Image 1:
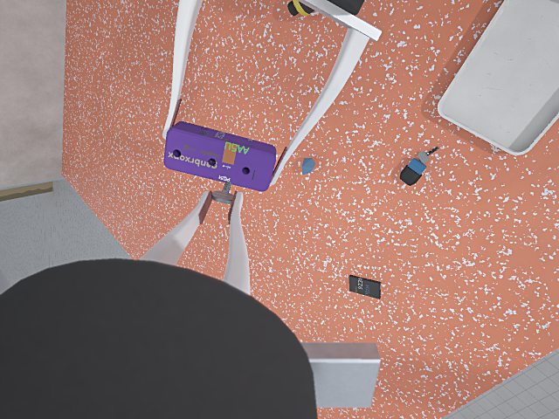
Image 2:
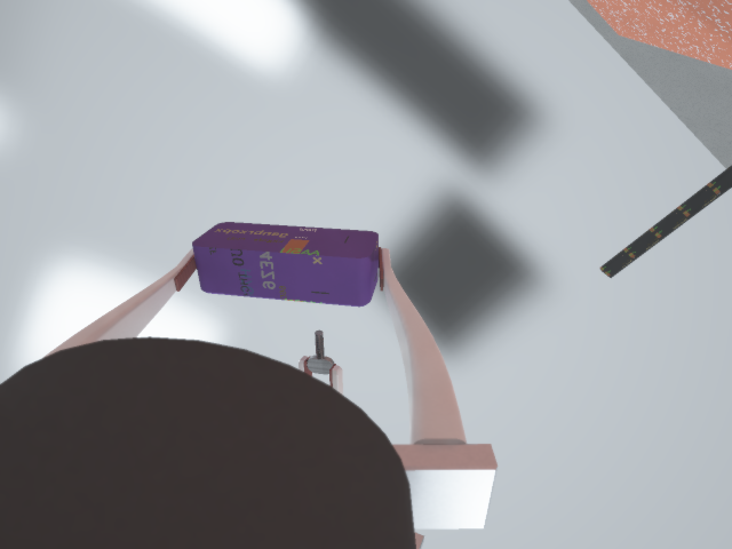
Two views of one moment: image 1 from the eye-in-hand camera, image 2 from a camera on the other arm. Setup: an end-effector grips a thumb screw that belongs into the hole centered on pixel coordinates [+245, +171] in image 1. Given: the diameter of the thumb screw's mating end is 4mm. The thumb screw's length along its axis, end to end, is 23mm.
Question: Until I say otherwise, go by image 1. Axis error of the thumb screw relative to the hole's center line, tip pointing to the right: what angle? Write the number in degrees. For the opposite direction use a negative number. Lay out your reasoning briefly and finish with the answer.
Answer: Tip at (228, 183)
20 mm back along its center line: (223, 198)
If it were straight, that would be at (223, 198)
The difference has a component of 0.0 px to the left
At about 1.86 px/mm, that's 0.0 / 1.86 = 0.0 mm
Its back end leans asin(0.0 / 20) = 0° that way
Answer: 0
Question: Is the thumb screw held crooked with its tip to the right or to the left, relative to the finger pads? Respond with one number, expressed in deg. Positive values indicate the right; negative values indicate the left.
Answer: 0
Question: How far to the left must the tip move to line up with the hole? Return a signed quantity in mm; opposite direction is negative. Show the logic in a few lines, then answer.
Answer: Tip at (228, 183), hole at (245, 171)
Gap along the axis ≈ 24.9 mm
Pushed straight in, it lands at (233, 169)
Its miss has a component of 12.2 px to the left
Scale that way ≈ 1.52 px/mm
Offset = 12.2 / 1.52 = 8.0 mm
Answer: -8.0
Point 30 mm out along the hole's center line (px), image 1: (241, 189)
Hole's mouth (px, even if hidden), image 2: (334, 286)
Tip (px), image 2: (318, 332)
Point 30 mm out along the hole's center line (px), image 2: (336, 344)
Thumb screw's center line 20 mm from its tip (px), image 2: (320, 367)
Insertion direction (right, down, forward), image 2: [0.00, -0.89, -0.46]
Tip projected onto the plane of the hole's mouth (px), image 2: (316, 284)
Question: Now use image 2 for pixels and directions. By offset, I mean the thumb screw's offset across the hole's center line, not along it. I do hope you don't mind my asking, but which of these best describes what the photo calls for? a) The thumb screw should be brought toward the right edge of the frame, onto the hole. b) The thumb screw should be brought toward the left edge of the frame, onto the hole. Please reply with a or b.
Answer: a
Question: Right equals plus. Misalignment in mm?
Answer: -7.6 mm
